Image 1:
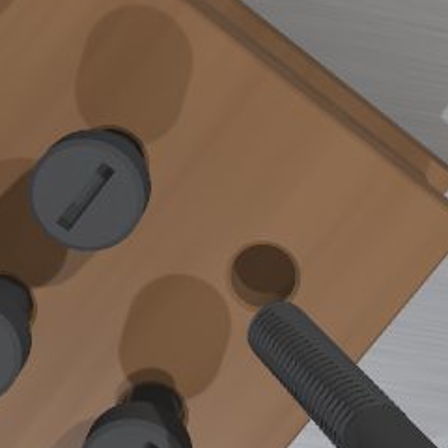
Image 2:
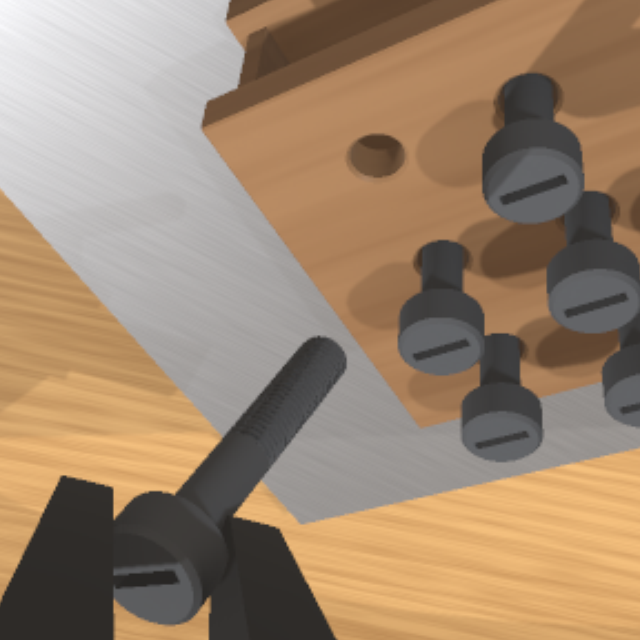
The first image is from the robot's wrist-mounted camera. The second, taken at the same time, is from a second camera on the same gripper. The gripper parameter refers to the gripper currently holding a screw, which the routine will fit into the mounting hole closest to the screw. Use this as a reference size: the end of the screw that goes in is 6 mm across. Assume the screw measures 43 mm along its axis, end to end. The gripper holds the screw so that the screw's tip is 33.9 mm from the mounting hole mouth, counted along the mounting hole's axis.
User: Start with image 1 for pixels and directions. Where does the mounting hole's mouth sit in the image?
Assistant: (263, 277)
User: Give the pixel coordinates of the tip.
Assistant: (276, 330)
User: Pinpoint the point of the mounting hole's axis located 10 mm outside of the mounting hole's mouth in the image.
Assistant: (258, 301)
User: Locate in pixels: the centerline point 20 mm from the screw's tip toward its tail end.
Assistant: (365, 425)
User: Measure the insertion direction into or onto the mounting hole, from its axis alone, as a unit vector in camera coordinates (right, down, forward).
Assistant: [-0.08, -0.27, 0.96]
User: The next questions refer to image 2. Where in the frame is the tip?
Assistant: (324, 357)
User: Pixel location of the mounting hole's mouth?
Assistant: (377, 158)
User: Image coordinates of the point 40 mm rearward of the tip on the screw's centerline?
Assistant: (161, 557)
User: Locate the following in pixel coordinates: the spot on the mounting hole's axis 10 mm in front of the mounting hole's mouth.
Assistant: (373, 207)
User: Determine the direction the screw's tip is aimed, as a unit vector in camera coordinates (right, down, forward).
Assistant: [0.48, -0.47, 0.74]
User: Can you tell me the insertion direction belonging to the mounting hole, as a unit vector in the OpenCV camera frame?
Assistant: [0.16, -0.74, 0.65]
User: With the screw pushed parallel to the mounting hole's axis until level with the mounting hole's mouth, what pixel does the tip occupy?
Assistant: (343, 172)
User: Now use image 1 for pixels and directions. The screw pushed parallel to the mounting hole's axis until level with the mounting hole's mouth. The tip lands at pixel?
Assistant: (290, 241)
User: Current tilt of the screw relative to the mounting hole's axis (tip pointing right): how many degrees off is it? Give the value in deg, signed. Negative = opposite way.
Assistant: -23.1
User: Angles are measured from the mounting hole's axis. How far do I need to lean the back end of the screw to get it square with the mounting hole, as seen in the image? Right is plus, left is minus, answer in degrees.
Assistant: -23.1°
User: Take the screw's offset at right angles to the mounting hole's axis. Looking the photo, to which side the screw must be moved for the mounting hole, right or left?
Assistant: Left
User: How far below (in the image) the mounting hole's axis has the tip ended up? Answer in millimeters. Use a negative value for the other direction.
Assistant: -4.1
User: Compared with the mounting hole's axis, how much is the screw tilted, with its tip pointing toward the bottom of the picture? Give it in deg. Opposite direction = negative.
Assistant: -7.8
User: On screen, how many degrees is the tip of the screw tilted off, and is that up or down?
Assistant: 7.8°, up
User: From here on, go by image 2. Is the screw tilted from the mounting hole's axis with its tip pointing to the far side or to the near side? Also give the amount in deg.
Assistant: far side, 15.9°
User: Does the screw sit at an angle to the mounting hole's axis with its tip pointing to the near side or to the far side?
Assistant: far side
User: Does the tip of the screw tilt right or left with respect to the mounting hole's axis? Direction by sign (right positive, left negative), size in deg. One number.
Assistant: 18.8
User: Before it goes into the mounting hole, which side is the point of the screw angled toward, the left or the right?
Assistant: It's angled toward the right.
